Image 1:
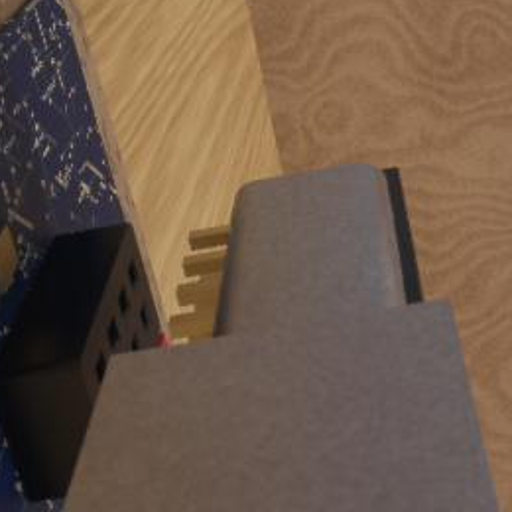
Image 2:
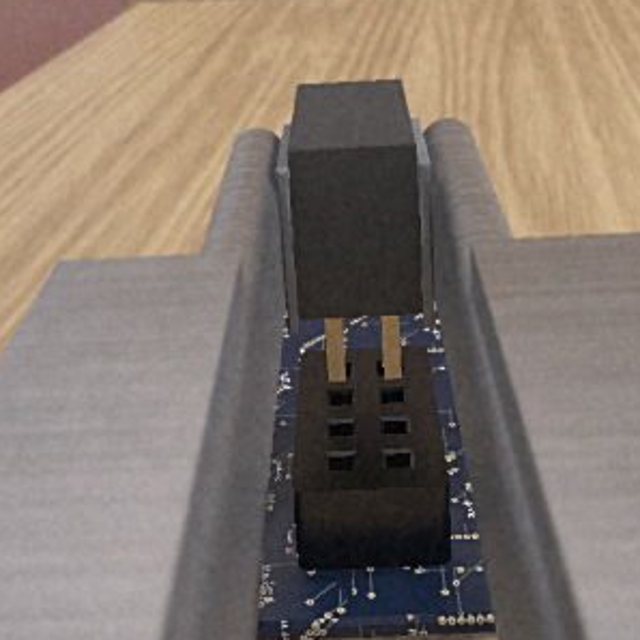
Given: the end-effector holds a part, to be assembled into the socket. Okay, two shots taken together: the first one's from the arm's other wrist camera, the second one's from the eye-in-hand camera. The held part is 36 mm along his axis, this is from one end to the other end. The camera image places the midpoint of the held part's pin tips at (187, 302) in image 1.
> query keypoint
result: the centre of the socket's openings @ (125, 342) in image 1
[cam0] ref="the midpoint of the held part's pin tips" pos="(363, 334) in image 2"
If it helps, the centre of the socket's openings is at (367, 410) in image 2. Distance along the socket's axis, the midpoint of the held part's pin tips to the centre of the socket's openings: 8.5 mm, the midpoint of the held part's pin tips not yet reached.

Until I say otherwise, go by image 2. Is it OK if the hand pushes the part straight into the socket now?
Not yet. Move the part 7.7 mm nearer to the camera. Then push it straight in.
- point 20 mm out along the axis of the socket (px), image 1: (257, 319)
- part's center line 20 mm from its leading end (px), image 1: (313, 280)
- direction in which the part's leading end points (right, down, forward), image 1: [-0.98, 0.18, 0.03]
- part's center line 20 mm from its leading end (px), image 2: (356, 214)
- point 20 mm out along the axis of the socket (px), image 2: (360, 289)
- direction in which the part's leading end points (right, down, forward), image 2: [0.06, 0.96, 0.26]
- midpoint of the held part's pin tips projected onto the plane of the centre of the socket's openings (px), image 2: (365, 383)
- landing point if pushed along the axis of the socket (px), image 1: (134, 312)
